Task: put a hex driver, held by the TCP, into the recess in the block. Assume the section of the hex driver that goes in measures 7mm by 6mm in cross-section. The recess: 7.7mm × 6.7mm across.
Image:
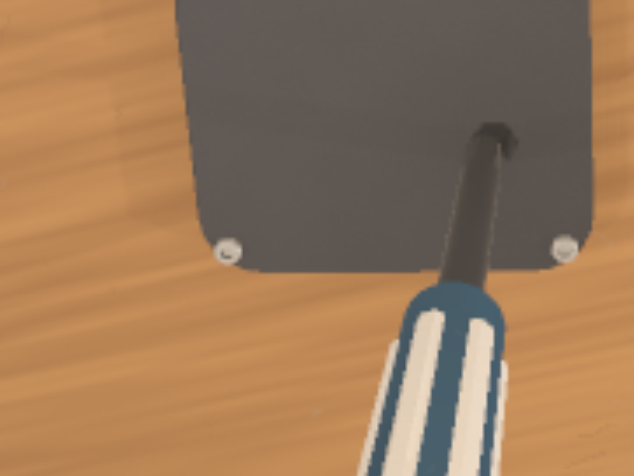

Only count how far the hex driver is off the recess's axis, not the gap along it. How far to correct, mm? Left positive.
-1.5 mm
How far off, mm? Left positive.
1.5 mm
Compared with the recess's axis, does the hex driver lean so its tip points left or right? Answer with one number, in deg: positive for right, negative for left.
0
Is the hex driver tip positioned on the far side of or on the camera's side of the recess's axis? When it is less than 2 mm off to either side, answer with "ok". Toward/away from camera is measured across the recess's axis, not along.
ok
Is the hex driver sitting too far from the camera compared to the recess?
Yes
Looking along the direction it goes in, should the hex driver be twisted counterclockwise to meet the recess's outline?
Yes.
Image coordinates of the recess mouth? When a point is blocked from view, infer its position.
(494, 143)
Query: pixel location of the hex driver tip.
(484, 148)
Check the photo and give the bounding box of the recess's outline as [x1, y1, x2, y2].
[474, 126, 513, 159]
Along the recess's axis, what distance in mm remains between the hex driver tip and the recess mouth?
0.2 mm
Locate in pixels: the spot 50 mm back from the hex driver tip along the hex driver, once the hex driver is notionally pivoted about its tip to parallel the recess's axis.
(455, 319)
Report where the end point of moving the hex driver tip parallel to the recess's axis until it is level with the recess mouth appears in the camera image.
(484, 148)
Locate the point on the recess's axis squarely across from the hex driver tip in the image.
(494, 143)
